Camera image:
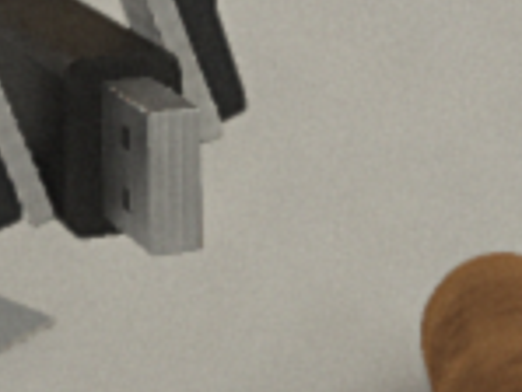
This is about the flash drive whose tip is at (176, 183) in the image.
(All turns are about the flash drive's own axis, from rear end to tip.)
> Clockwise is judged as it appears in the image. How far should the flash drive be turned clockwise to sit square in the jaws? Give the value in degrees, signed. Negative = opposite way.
-20
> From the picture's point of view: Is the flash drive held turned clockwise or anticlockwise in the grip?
Clockwise
